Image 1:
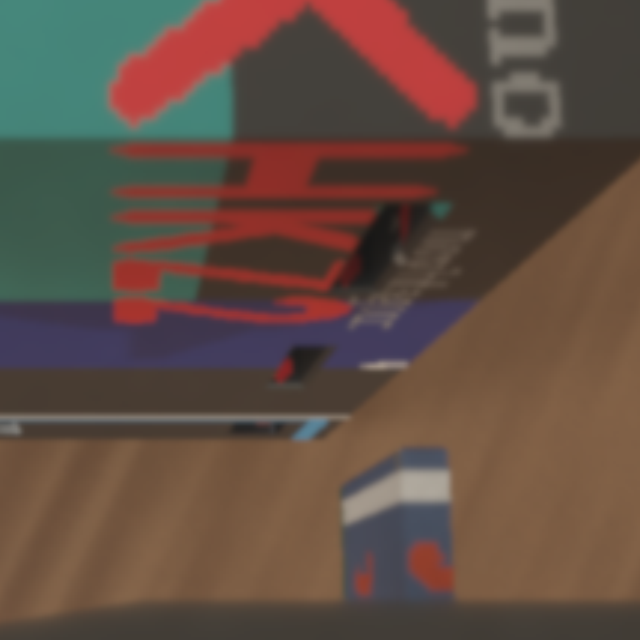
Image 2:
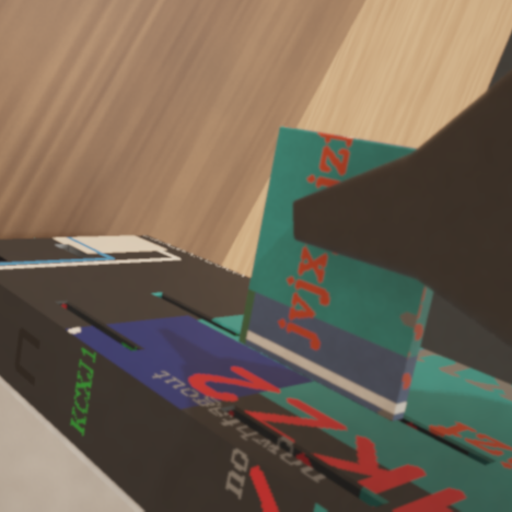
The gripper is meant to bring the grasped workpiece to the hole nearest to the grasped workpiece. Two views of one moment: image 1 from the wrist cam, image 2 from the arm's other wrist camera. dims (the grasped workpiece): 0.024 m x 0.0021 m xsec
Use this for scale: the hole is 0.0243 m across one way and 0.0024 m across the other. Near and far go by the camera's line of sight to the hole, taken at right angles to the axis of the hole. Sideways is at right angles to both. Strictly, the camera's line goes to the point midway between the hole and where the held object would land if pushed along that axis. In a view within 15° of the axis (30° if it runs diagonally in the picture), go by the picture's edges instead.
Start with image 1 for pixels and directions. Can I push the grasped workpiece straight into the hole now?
Yes. It's lined up and straight, so guide it straight in.
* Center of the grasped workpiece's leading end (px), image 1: (387, 467)
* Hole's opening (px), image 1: (380, 254)
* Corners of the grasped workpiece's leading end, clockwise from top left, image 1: (339, 483), (400, 446), (447, 446), (376, 483)
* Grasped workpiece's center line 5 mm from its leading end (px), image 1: (390, 570)
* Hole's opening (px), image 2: (295, 450)
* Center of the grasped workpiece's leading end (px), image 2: (311, 376)
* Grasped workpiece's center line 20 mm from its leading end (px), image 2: (342, 232)
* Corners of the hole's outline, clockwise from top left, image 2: (223, 409), (234, 406), (384, 501), (372, 505)
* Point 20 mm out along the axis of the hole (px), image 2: (325, 311)
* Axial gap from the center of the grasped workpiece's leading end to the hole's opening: 10.8 mm
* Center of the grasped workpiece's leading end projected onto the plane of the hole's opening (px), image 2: (296, 450)
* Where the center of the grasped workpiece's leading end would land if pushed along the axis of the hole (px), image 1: (379, 254)
